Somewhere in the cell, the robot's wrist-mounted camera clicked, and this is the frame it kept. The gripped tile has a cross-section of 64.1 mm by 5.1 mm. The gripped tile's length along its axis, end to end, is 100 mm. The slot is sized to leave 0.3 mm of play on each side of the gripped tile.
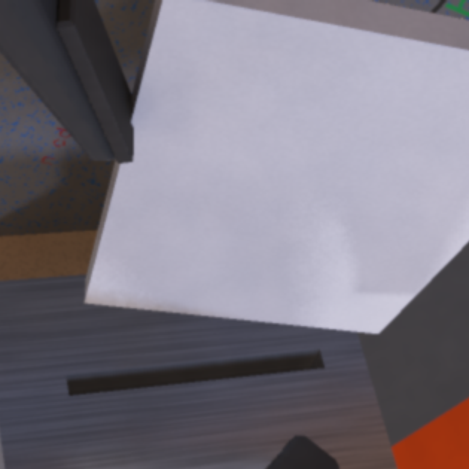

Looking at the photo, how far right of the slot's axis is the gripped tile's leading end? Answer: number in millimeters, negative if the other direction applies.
4.2
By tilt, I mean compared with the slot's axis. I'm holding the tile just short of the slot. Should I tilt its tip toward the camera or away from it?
Toward the camera.
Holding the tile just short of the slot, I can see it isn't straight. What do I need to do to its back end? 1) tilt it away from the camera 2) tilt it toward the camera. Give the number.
1
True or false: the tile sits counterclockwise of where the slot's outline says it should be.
False.
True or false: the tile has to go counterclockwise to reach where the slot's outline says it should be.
True.
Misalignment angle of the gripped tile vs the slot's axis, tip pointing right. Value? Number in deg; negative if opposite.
-5.9
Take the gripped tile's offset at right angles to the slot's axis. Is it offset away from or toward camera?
Toward
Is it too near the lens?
Yes
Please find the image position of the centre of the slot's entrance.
(199, 371)
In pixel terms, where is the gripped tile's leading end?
(237, 308)
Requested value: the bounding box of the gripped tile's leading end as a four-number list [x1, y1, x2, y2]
[84, 280, 378, 334]
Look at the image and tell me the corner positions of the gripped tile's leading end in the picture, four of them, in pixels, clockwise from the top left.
(85, 280), (377, 312), (378, 334), (84, 303)
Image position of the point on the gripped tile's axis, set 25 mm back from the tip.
(266, 259)
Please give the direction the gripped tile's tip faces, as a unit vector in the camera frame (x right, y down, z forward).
[-0.30, 0.27, 0.91]
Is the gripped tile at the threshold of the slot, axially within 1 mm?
no
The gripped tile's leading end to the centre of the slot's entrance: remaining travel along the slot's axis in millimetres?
40.4 mm
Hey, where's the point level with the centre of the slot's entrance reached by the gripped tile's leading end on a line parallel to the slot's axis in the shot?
(210, 395)
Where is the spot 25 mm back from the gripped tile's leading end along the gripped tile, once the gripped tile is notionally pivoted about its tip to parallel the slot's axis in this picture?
(258, 239)
